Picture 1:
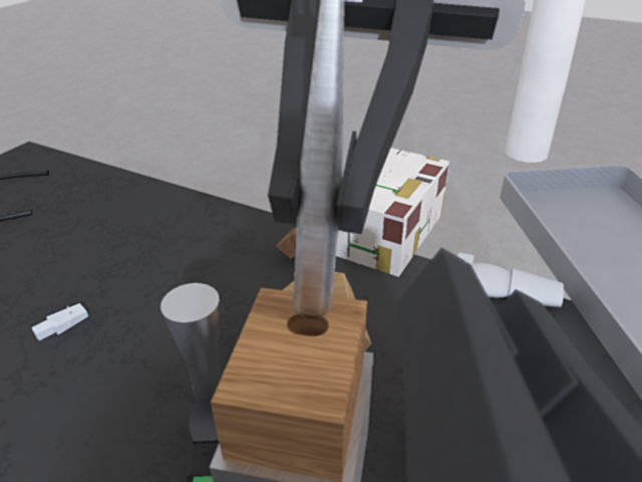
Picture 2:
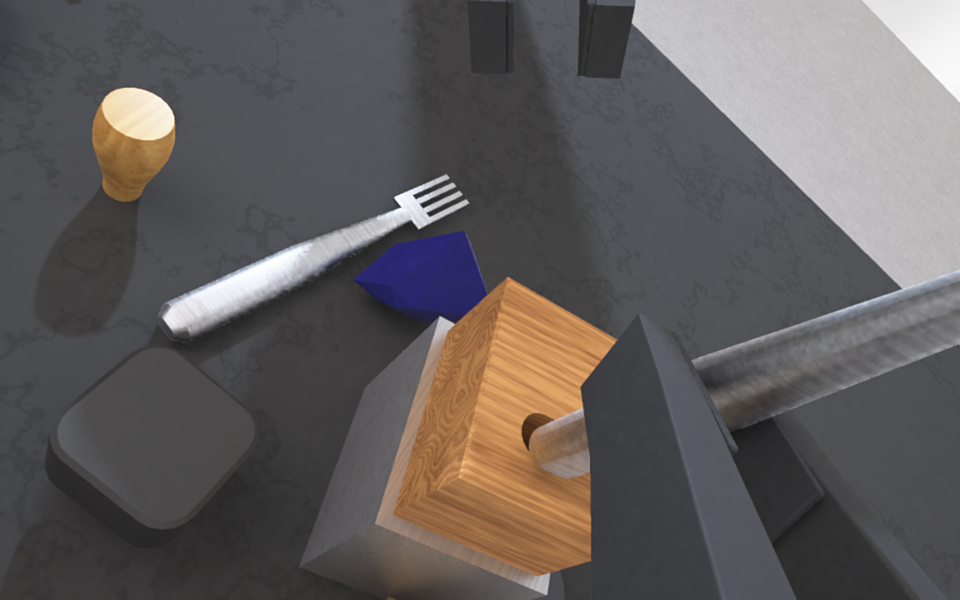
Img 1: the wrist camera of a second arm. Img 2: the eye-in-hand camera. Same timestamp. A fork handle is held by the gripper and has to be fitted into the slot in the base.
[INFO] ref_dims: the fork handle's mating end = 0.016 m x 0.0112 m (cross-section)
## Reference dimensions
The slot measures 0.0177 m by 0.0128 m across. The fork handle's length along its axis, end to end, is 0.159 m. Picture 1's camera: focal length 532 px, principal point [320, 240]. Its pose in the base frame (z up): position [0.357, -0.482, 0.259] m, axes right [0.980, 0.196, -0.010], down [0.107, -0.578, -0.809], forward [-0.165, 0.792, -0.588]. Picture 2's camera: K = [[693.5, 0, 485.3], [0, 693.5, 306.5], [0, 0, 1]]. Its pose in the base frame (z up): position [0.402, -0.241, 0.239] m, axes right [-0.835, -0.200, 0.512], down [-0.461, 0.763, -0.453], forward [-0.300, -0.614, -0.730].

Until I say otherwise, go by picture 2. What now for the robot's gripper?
Tilt the fork handle's tail end 4° up in the image and 8° away from the camera, pivoting on its leading end. Shift the fork handle 3.0 mm up in the image and 4.0 mm away from the camera. Then push it straight in.

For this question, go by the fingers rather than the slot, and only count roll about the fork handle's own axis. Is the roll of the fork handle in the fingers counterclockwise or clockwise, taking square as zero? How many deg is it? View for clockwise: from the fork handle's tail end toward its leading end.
1° counterclockwise
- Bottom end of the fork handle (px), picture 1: [311, 313]
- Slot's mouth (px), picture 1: [307, 324]
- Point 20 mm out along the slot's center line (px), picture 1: [306, 288]
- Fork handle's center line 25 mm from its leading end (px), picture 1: [315, 262]
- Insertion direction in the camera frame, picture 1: [0.01, 0.81, 0.59]
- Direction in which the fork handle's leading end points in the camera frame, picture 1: [-0.06, 0.88, 0.48]
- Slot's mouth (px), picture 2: [549, 440]
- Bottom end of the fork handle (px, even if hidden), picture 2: [548, 454]
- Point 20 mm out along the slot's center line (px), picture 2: [598, 414]
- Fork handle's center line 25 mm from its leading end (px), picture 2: [606, 433]
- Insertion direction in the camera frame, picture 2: [-0.51, 0.45, 0.73]
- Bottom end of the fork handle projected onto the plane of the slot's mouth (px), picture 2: [545, 456]
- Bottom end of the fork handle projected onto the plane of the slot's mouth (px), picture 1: [311, 316]

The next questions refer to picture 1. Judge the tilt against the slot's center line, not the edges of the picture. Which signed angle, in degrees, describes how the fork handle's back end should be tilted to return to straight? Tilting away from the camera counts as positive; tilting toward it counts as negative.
-7°

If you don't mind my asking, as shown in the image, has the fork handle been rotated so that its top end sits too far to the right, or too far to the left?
Its top end sits 4° too far to the right.

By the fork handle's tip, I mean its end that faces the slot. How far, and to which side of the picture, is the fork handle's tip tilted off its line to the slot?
4° to the left
